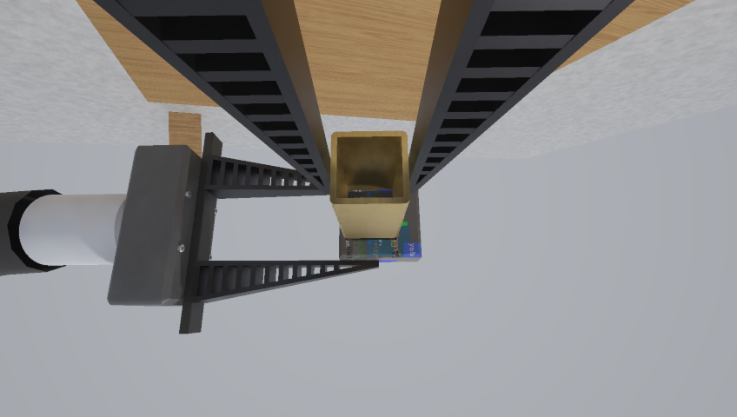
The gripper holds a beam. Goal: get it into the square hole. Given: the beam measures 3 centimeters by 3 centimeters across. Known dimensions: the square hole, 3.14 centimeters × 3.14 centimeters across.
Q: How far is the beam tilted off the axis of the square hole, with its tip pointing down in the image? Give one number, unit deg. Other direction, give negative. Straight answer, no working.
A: 0
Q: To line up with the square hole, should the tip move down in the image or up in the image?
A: Up
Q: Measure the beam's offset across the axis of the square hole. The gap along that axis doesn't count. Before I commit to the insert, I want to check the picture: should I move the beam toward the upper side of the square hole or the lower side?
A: Move it toward the upper side in the picture.
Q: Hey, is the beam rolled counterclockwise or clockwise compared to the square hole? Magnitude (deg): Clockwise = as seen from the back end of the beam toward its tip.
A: 0°
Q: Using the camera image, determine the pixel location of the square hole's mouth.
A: [370, 215]
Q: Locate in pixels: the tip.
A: [370, 211]
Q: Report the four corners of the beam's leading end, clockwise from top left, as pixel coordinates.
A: [343, 186], [396, 185], [398, 237], [343, 238]
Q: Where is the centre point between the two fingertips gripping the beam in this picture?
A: [369, 185]
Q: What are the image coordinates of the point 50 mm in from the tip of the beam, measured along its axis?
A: [369, 179]
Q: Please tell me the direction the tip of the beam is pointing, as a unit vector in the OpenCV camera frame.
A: [0.01, 0.28, 0.96]
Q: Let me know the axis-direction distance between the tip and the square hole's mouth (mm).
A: 23.0 mm
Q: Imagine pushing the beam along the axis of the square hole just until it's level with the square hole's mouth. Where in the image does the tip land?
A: [370, 221]
